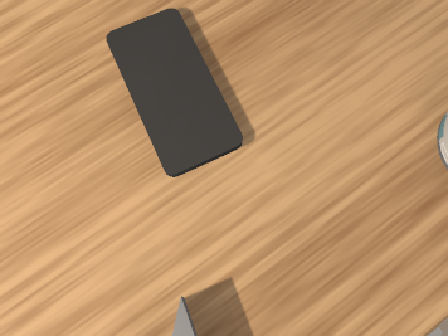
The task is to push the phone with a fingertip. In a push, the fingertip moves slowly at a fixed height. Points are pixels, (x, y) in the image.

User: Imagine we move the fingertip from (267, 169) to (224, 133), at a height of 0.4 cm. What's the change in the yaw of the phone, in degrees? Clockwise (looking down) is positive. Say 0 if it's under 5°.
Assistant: 0
